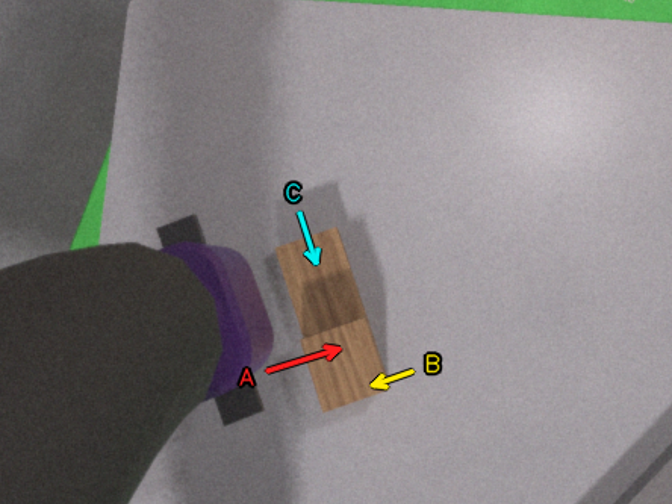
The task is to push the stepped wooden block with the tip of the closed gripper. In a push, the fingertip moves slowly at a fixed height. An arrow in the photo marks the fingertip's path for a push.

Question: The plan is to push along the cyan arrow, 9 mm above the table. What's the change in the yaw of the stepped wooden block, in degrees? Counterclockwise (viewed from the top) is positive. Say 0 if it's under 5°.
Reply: 0
